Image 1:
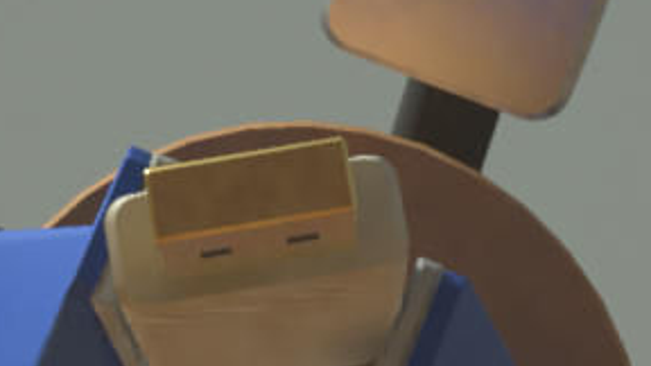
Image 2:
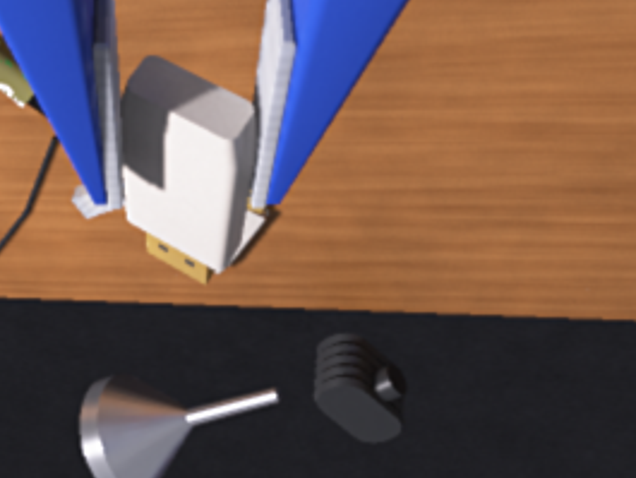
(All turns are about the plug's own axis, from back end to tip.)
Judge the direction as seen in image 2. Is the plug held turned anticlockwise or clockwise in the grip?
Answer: Clockwise
